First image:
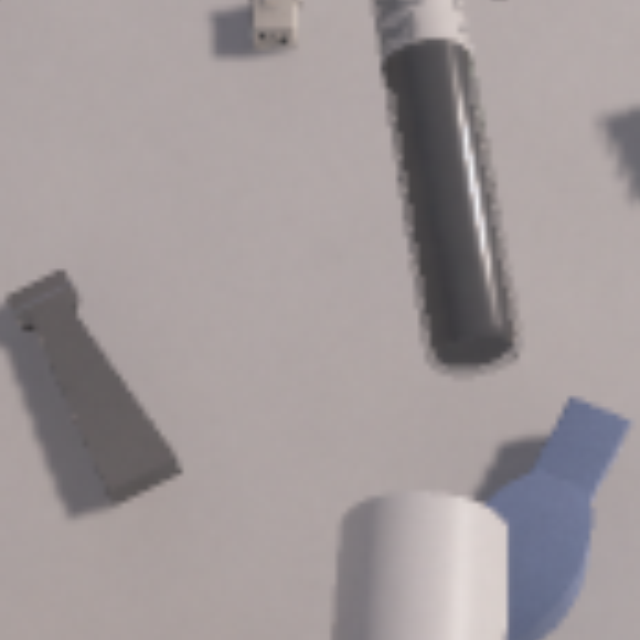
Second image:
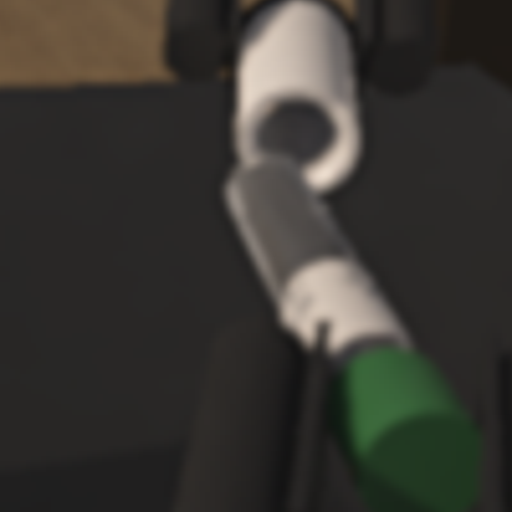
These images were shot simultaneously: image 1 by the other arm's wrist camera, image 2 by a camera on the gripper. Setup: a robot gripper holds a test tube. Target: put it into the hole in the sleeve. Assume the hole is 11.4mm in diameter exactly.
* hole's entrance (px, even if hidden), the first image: (423, 531)
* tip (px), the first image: (475, 357)
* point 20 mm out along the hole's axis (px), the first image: (432, 354)
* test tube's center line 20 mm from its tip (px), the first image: (447, 185)
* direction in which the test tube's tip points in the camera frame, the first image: [0.16, 0.83, -0.53]
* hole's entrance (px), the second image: (298, 142)
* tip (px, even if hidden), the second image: (266, 188)
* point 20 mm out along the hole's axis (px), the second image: (300, 210)
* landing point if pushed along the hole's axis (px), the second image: (267, 126)
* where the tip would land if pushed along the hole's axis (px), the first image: (469, 524)
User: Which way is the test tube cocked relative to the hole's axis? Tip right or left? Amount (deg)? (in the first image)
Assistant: 11° right
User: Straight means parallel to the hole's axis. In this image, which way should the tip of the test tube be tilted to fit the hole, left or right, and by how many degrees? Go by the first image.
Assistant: Left, 11 degrees
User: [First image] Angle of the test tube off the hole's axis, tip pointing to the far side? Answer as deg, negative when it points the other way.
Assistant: 7
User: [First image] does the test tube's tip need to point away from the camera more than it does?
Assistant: no
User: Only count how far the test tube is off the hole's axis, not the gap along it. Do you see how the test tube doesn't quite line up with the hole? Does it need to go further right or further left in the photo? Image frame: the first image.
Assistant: It needs to go further left.
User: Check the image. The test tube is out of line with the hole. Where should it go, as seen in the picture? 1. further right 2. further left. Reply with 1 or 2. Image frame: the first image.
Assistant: 2
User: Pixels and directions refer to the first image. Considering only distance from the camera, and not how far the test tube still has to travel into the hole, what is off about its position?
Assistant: It is too close to the camera
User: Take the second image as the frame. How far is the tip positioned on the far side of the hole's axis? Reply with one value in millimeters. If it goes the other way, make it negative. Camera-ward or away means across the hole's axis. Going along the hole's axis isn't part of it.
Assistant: -2.3
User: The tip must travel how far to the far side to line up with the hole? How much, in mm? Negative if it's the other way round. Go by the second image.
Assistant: 2.3
